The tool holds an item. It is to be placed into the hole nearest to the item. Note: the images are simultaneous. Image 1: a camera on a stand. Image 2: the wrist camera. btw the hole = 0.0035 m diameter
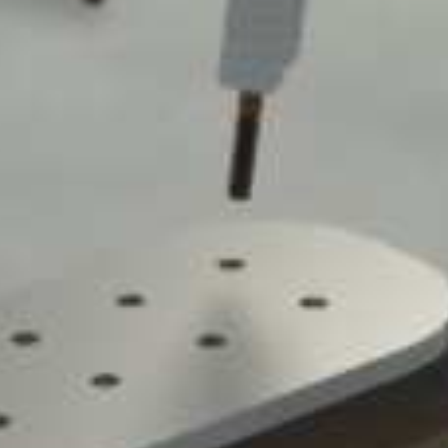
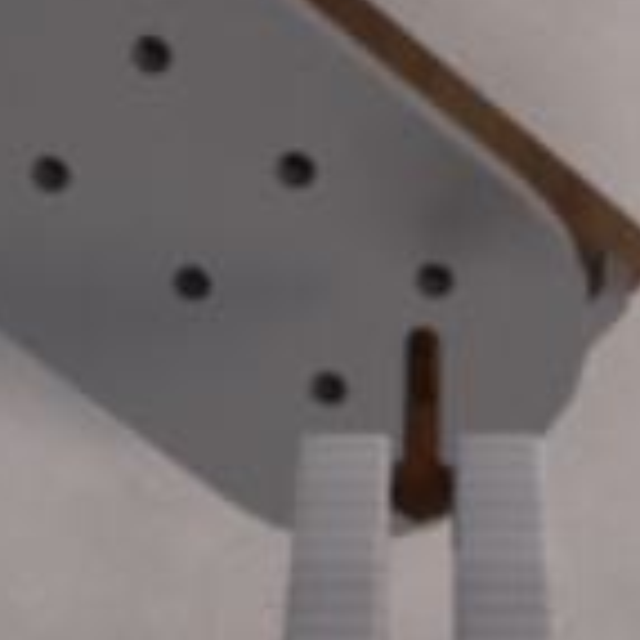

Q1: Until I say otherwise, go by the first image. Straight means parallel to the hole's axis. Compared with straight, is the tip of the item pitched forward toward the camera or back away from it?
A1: The tip is pitched forward toward the camera.

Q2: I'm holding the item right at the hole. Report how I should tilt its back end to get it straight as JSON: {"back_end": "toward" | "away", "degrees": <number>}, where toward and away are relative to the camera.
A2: {"back_end": "toward", "degrees": 5}

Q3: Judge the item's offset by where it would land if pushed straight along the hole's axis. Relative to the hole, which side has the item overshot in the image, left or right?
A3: Right

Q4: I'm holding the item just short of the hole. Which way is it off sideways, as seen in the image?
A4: Right.

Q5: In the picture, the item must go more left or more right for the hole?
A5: More left

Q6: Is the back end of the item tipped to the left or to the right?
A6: right

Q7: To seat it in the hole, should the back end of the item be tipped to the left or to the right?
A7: left
